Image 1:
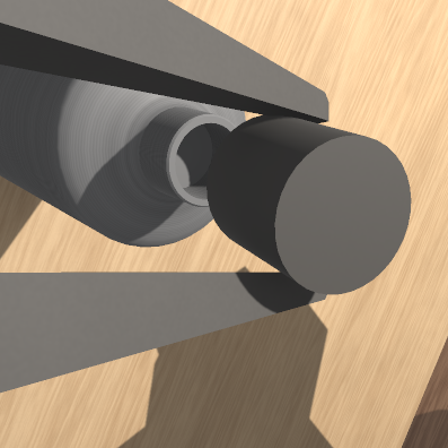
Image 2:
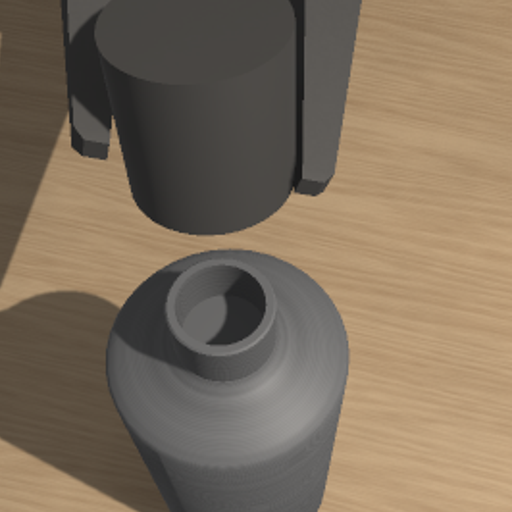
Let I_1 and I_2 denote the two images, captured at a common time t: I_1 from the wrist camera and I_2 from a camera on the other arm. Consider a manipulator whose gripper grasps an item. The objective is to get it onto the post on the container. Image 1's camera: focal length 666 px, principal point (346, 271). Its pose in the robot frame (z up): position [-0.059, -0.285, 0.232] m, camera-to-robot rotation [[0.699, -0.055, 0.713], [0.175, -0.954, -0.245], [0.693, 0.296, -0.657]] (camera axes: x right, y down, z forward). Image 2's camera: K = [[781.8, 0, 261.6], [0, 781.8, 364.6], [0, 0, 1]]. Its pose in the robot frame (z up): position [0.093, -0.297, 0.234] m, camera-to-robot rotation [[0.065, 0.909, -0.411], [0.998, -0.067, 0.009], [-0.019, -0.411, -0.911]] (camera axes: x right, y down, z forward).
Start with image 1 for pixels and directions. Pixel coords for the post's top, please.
(209, 161)
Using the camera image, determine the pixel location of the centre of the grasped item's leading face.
(270, 183)
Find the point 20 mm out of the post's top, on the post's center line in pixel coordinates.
(265, 181)
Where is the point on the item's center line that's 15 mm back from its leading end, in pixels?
(313, 202)
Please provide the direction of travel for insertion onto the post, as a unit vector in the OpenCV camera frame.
[-0.69, -0.30, 0.66]
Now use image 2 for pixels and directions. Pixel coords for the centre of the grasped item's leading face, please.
(212, 176)
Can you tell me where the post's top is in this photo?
(220, 304)
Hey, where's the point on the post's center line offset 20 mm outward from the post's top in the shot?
(211, 243)
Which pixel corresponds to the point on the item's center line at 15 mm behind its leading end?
(202, 91)
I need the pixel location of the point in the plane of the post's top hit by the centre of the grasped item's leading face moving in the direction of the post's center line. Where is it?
(224, 275)
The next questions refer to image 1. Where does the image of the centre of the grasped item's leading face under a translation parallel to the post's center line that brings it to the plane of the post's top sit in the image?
(185, 154)
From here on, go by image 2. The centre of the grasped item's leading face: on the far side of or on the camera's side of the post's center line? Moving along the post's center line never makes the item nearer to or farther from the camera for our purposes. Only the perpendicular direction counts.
Far side
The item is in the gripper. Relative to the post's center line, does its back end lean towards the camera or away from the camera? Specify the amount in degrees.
10 degrees away
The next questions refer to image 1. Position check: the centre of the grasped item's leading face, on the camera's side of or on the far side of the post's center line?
Camera's side
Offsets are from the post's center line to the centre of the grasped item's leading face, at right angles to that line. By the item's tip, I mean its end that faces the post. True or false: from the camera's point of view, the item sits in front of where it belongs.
True
